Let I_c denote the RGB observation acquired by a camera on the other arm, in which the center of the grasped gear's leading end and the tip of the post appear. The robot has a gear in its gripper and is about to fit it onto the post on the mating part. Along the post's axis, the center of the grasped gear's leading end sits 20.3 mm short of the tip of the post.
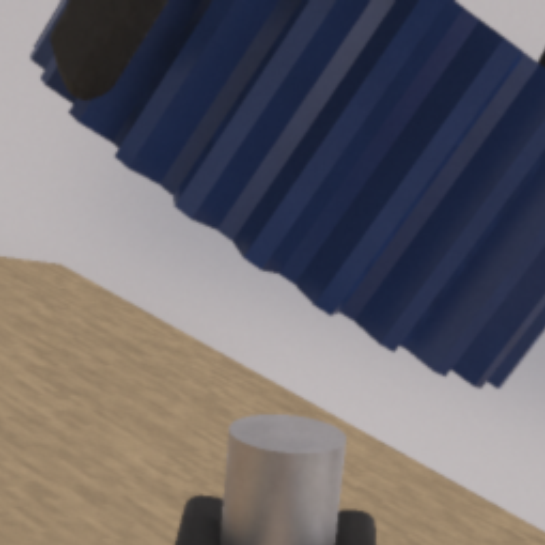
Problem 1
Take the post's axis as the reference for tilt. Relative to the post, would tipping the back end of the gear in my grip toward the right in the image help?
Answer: No

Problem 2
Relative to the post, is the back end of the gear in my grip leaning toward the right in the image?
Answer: Yes

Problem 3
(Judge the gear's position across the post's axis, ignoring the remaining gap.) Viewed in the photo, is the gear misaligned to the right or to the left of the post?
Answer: Left

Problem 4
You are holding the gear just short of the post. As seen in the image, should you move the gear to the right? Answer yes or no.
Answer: Yes

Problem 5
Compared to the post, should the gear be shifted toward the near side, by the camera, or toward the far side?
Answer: Toward the far side, 4.5 mm.

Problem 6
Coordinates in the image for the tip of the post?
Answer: (287, 433)

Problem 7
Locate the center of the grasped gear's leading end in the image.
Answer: (277, 213)

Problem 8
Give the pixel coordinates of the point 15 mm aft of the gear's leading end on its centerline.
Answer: (385, 57)

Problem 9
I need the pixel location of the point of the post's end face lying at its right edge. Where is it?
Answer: (346, 438)

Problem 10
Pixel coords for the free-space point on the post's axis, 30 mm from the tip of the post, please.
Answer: (320, 89)

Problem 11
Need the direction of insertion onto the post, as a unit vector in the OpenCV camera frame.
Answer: [-0.09, 0.93, 0.37]

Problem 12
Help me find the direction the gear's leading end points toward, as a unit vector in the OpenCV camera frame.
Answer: [-0.57, 0.76, 0.31]

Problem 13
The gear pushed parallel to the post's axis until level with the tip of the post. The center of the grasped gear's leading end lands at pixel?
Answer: (257, 447)
